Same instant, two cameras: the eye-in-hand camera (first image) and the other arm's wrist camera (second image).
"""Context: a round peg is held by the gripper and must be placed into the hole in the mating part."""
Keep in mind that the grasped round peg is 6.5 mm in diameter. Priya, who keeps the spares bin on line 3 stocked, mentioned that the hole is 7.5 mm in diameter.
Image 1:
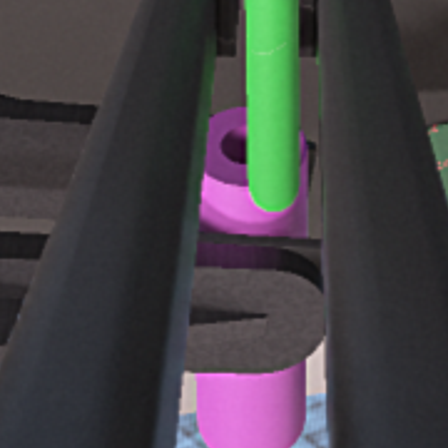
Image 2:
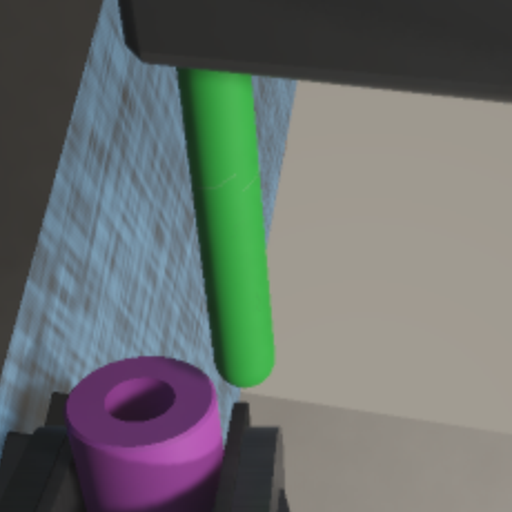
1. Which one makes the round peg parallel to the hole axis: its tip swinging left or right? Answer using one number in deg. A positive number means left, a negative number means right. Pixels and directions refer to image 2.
+0.1
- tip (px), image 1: x=274, y=204
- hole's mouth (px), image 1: x=247, y=144
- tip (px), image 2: x=247, y=381
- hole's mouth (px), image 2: x=139, y=399
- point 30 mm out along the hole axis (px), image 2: x=90, y=133
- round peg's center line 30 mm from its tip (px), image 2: x=218, y=116
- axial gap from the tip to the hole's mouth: 0.2 mm
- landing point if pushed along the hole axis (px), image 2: x=247, y=382
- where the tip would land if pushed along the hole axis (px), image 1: x=274, y=205
